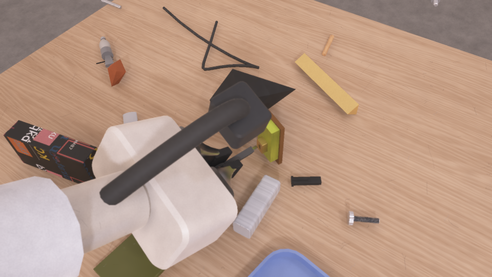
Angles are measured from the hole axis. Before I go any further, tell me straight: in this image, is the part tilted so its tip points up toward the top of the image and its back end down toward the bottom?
Yes
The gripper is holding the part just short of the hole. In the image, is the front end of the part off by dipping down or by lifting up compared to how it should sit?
up
